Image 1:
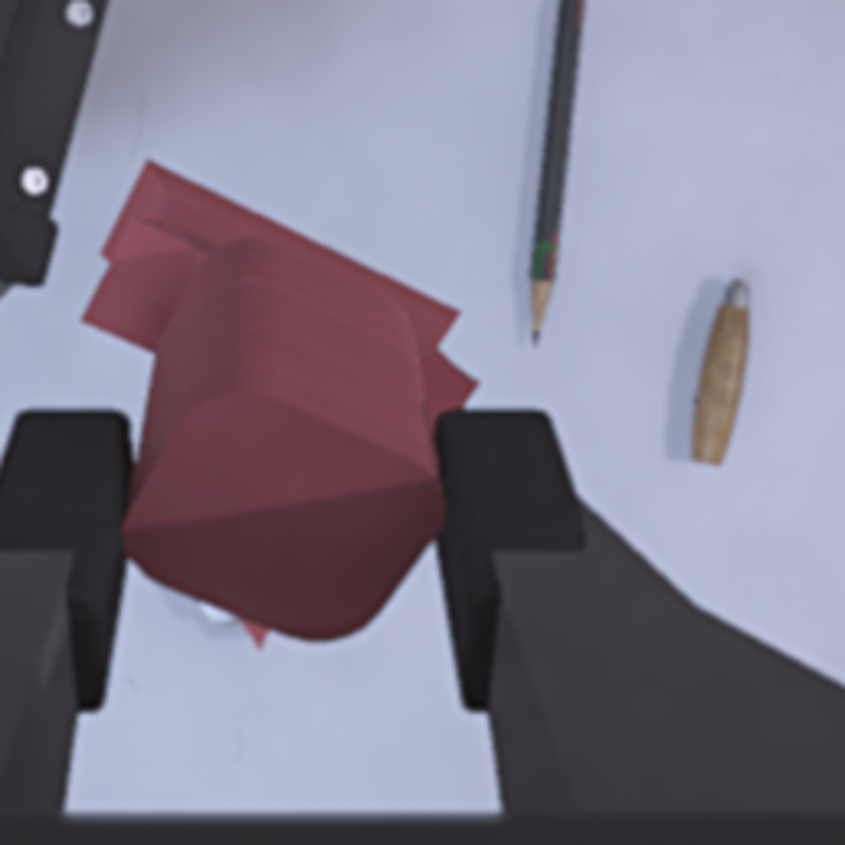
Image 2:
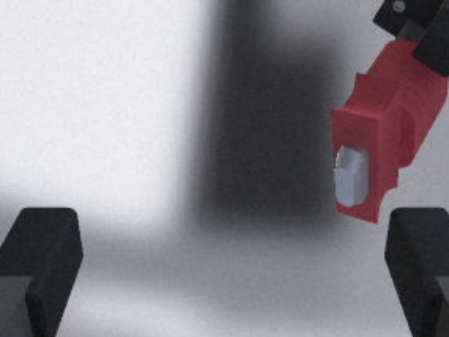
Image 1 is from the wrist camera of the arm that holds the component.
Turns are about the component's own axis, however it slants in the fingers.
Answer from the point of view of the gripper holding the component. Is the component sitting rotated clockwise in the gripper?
Yes
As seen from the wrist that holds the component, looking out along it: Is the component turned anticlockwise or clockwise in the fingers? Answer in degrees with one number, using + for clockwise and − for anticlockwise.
28
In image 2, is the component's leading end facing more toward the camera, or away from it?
Toward
